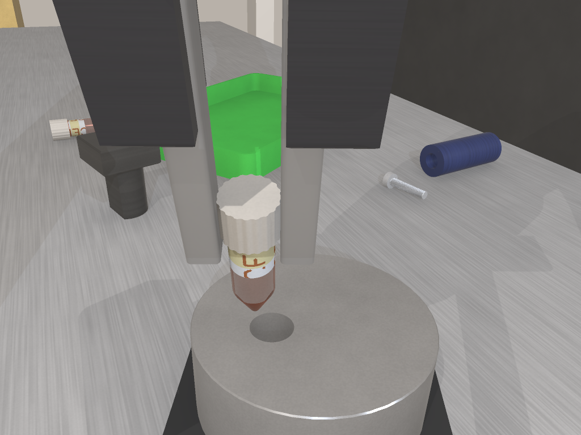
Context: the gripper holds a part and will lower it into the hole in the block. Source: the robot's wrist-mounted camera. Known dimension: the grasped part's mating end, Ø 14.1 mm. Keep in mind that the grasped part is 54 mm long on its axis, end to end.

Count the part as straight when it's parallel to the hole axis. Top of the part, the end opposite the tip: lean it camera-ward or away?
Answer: Away

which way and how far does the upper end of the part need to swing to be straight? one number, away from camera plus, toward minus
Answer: +19°

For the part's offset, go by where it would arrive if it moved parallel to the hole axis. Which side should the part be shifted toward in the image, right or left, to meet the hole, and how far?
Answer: Right, 6 mm

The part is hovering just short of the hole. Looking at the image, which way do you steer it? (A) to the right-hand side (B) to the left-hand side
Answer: A

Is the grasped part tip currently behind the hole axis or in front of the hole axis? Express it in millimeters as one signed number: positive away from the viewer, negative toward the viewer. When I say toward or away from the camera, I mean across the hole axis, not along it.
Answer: 5

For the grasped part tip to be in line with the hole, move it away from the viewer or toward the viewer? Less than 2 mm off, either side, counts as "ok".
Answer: toward

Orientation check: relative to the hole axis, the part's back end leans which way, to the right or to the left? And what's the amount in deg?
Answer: left, 1°
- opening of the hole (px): (271, 326)
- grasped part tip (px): (255, 306)
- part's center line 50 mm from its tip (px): (249, 205)
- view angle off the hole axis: 50°
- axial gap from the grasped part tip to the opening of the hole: 5 mm
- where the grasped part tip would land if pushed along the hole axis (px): (255, 318)
